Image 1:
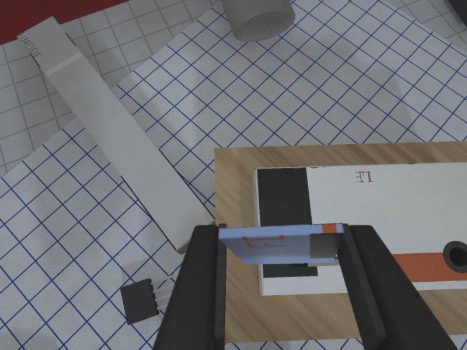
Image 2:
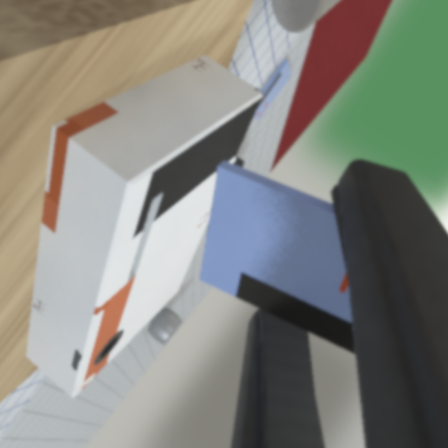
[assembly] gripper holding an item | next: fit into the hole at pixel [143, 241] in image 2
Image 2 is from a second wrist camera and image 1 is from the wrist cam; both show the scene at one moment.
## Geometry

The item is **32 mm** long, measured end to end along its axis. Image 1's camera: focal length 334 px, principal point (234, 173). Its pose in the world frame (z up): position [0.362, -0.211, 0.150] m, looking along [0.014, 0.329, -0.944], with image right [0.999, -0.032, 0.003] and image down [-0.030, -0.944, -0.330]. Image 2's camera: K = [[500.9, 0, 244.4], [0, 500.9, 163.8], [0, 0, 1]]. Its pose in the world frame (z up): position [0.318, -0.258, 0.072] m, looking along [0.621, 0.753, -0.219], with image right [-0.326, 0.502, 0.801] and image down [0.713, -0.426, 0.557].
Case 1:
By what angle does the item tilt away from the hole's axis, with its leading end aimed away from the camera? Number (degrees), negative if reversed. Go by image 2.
6

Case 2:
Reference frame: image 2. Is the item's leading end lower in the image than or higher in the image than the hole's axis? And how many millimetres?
9.2 mm higher

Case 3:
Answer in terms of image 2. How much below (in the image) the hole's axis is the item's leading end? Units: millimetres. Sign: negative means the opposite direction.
-9.2

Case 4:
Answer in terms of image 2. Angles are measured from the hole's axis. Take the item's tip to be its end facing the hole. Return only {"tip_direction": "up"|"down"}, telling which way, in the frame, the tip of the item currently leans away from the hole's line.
{"tip_direction": "down"}

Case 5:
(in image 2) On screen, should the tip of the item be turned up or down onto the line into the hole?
up

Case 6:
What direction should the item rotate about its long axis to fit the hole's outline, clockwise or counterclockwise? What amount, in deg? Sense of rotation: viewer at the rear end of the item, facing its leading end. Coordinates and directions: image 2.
2° counterclockwise

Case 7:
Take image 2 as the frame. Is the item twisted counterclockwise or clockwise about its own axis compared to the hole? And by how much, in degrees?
2° clockwise

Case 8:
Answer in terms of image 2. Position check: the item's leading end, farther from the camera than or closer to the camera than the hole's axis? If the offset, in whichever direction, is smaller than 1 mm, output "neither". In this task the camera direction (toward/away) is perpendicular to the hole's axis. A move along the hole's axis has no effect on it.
Closer
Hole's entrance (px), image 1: (329, 261)
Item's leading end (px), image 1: (288, 259)
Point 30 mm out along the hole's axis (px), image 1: (366, 250)
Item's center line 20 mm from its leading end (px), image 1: (283, 244)
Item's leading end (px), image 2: (210, 224)
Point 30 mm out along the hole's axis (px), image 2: (275, 344)
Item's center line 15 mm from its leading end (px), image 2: (295, 261)
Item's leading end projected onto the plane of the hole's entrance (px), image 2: (160, 187)
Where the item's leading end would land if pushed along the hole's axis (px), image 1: (283, 262)

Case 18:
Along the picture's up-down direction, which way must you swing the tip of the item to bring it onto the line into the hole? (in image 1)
Upward

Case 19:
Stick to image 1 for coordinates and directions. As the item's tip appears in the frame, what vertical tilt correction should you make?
Tip tilted up
